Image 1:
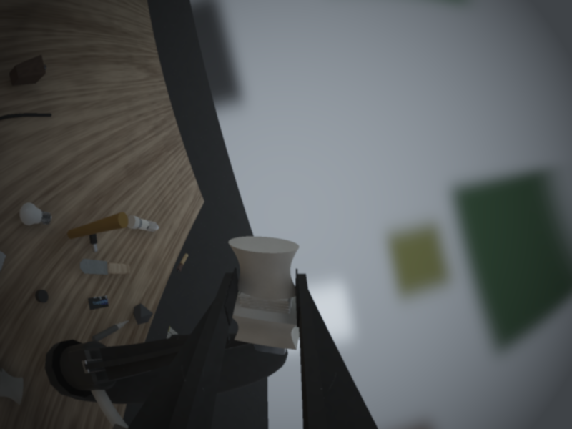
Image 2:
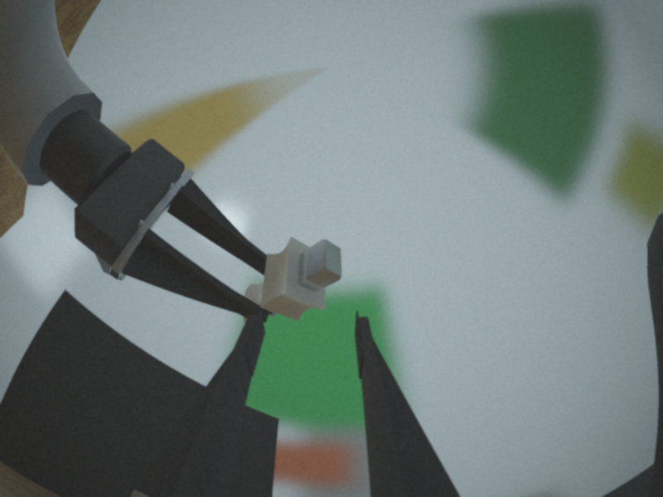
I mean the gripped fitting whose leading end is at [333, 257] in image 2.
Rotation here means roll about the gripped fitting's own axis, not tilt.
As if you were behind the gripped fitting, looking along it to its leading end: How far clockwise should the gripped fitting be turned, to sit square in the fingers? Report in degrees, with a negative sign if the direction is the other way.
-10.2
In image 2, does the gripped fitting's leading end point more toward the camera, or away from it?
Toward
